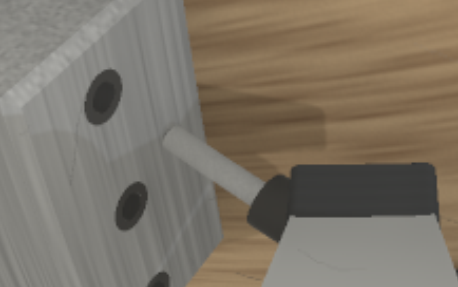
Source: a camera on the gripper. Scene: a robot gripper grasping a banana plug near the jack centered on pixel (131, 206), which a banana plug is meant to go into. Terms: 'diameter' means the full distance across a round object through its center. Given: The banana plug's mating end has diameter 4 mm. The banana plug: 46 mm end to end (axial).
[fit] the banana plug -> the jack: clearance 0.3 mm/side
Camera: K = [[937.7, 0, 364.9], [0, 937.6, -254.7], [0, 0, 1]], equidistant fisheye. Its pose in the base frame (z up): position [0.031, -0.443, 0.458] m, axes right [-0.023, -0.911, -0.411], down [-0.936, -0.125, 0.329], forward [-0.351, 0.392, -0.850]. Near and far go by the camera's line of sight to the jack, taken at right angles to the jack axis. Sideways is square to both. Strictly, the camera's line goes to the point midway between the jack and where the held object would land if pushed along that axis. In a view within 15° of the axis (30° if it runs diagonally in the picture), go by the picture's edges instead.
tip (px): (168, 134)
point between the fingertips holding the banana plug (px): (365, 234)
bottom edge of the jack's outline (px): (125, 220)
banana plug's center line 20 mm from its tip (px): (277, 207)
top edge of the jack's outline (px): (137, 192)
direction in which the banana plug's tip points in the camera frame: [-0.83, -0.33, 0.45]
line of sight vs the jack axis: 61°
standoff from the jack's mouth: 0.5 mm
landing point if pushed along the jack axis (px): (166, 133)
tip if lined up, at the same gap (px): (134, 207)
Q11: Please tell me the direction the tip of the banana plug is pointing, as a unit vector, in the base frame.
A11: [0.17, 0.97, -0.15]
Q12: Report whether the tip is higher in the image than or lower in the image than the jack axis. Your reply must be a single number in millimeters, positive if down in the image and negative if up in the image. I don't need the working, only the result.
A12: -12.1
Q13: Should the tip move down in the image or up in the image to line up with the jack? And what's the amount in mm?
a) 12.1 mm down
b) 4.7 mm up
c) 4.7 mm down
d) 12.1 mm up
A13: a
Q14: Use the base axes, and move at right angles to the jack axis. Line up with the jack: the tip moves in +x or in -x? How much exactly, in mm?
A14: -x, 5.9 mm
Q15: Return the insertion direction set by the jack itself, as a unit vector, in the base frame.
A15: [0.00, 1.00, 0.00]
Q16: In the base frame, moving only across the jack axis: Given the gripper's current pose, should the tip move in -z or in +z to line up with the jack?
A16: +z
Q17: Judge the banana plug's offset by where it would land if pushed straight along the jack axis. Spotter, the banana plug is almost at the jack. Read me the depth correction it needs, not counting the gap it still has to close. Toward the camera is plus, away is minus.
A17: +1.5 mm
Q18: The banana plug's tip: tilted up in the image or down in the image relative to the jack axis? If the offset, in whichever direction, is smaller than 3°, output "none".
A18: up
